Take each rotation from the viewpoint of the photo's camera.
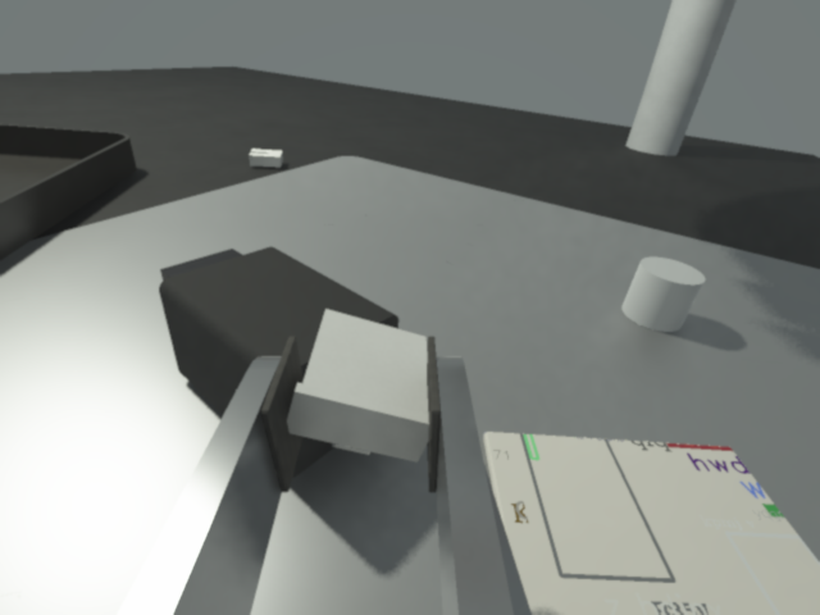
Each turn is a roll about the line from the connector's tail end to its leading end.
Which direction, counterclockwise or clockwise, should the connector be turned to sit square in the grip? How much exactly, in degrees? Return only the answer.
counterclockwise, 19°
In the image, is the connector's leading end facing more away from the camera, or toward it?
away
